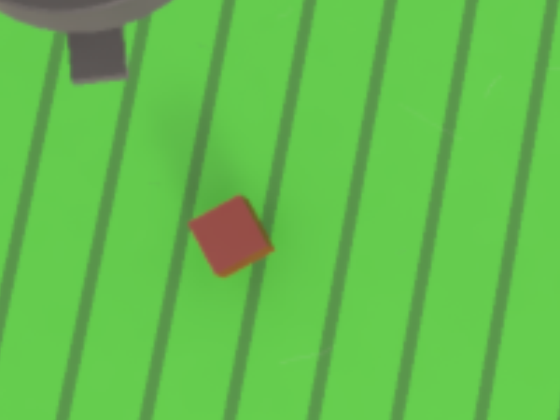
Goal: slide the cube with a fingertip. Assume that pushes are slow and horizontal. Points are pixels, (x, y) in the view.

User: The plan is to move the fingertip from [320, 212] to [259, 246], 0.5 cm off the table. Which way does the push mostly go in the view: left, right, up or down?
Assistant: left

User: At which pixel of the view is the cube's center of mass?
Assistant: [232, 236]

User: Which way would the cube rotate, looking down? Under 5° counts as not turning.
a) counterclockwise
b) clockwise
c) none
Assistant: b
